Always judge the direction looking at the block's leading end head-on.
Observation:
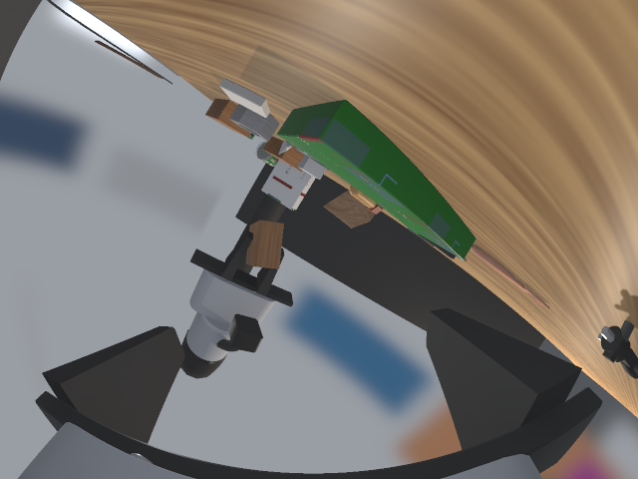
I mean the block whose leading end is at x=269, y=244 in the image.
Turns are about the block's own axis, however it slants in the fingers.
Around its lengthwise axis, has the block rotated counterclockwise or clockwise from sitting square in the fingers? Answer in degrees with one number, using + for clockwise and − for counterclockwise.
-19
